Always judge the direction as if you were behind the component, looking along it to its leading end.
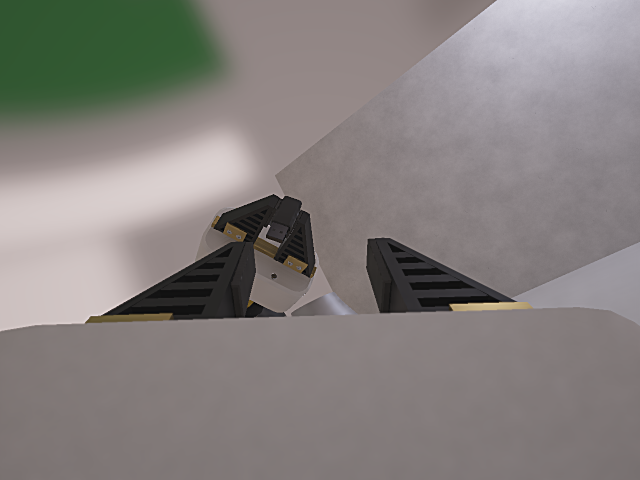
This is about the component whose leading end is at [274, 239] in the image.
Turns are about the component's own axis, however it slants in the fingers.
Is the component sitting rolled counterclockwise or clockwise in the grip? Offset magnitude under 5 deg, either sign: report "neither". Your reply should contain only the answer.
clockwise
